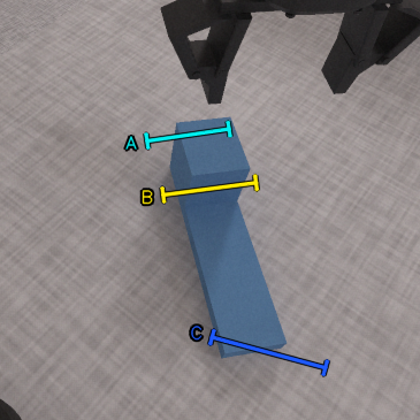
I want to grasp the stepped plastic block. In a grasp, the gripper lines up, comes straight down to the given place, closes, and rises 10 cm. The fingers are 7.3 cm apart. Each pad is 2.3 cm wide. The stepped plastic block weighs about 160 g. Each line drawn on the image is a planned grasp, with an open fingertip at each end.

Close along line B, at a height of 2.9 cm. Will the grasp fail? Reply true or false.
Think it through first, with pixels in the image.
Open fingertips: [163, 194] and [256, 182]
Way in: clear.
The fingers overlap it by 2.2 cm from their tips.
Width at the pads: 4.3 cm
Once gripped, the pads press on it head-on.
Weight: about 160 g
Center of mass: [214, 203], 0.8 cm horizontally from the middle of where it's gripped
The pads can hold that.
Answer: false
